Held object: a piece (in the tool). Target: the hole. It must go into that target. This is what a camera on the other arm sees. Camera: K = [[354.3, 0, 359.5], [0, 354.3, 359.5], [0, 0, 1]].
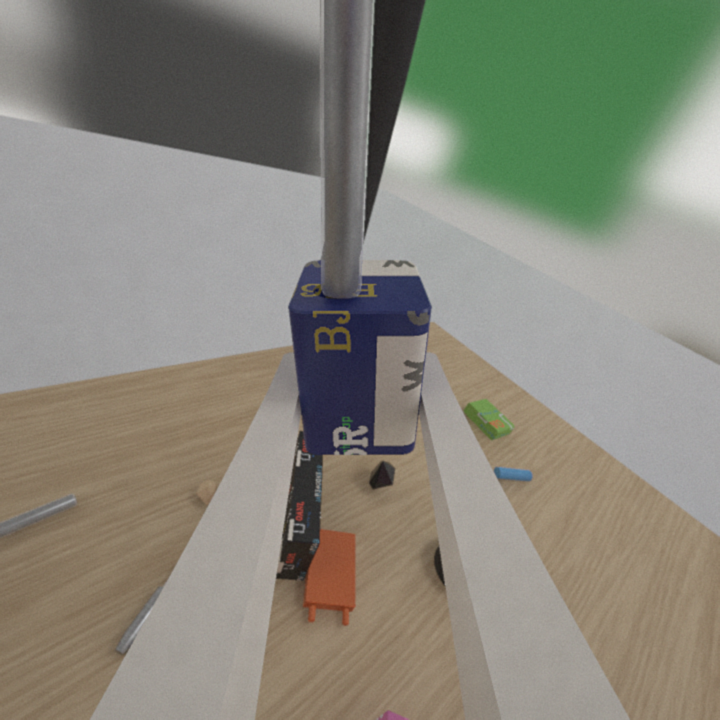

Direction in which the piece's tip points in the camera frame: [-0.04, 0.89, 0.45]
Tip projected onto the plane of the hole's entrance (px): [341, 295]
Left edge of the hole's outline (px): [313, 290]

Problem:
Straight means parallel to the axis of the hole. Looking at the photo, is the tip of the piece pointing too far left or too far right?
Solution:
It's pointing too far left.

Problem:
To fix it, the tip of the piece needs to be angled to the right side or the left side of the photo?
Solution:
It needs to be angled to the right side.
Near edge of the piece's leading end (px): [341, 298]

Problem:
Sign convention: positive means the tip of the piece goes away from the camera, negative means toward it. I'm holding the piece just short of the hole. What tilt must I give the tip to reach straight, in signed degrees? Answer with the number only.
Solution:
6

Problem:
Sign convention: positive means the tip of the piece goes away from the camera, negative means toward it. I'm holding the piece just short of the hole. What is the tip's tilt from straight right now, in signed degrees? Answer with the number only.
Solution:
-6

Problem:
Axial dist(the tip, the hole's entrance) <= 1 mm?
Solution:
Yes
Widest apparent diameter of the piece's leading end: 35 px
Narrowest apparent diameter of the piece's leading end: 10 px

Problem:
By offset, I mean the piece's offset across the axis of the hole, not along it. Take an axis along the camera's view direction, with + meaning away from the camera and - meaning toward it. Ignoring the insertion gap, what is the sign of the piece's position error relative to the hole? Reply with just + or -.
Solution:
-

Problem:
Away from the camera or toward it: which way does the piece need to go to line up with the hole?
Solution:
away
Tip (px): [341, 293]
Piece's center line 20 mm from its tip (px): [343, 195]
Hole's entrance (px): [334, 289]
